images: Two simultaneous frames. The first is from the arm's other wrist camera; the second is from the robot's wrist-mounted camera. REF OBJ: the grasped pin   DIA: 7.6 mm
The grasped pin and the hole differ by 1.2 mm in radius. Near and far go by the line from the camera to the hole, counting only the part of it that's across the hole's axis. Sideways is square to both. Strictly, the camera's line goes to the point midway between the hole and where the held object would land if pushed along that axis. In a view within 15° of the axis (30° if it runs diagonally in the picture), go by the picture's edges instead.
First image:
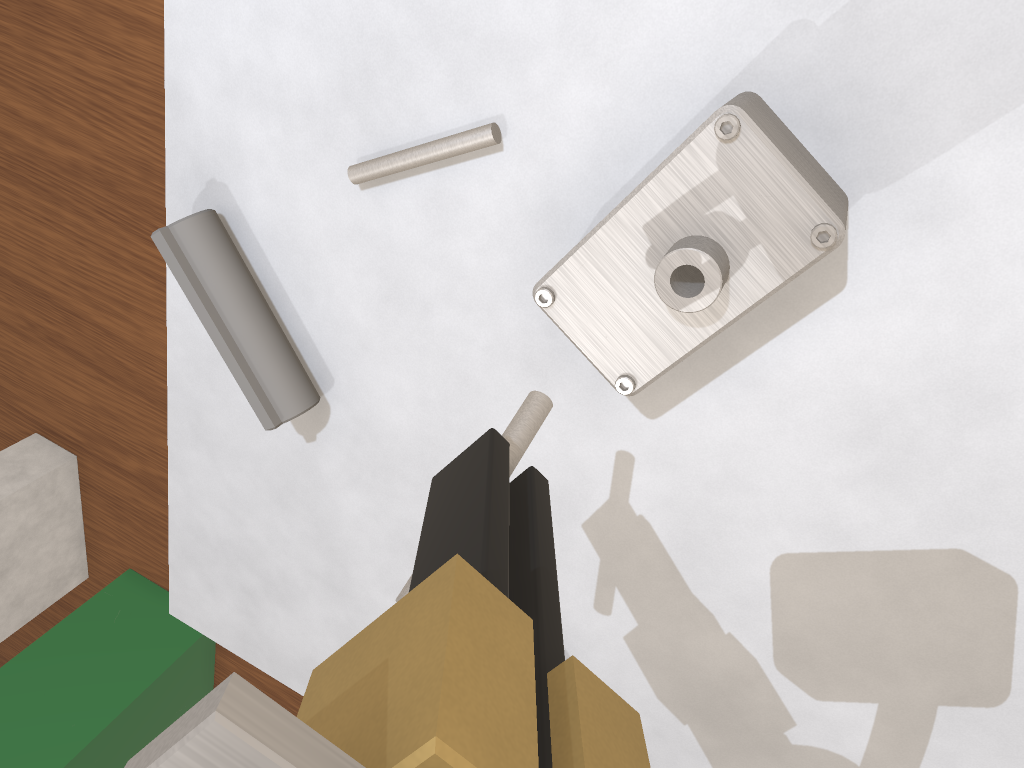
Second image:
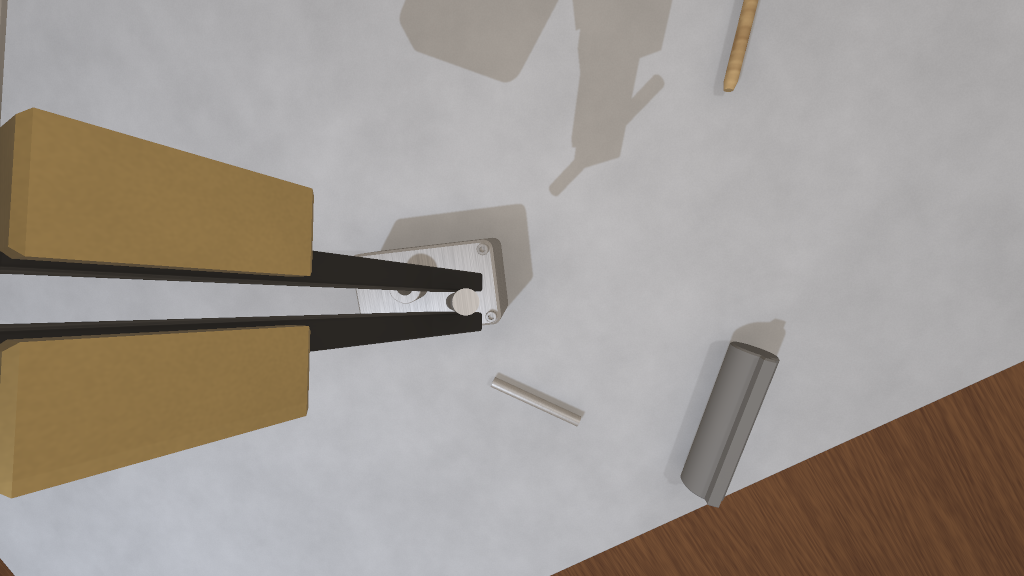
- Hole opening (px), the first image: (687, 281)
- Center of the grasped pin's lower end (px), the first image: (540, 400)
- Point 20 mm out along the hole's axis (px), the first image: (671, 305)
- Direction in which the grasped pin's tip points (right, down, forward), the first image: [0.46, -0.69, 0.56]
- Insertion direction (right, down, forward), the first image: [0.40, -0.43, 0.81]
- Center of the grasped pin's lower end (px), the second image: (454, 301)
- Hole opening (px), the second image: (404, 286)
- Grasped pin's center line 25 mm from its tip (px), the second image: (457, 301)
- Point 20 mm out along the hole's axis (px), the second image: (389, 293)
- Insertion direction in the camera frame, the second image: [0.11, -0.16, 0.98]
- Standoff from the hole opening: 38.7 mm
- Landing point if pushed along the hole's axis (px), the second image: (472, 287)
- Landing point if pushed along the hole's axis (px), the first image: (585, 346)
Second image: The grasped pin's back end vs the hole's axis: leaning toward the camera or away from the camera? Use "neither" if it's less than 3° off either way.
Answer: Toward
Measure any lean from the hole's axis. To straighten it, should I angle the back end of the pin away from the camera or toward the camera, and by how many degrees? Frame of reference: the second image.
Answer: Away from the camera, 21.2 degrees
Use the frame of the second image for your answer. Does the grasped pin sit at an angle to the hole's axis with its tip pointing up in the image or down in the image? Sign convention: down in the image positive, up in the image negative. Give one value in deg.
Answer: 1.7
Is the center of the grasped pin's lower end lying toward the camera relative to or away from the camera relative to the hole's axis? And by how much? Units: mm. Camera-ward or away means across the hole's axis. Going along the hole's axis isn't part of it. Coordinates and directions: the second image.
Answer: 34.8 mm toward
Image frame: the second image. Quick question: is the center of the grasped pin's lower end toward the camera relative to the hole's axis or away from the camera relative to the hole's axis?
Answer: Toward
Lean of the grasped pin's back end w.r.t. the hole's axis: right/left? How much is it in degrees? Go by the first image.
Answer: 5.8° left
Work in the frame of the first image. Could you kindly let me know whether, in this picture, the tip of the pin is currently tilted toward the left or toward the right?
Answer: The tip is tilted toward the right.
